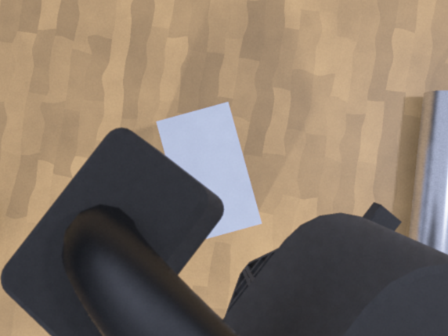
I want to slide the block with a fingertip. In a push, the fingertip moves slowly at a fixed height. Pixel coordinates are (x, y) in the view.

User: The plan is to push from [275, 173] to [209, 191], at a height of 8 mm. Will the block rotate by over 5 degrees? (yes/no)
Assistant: yes
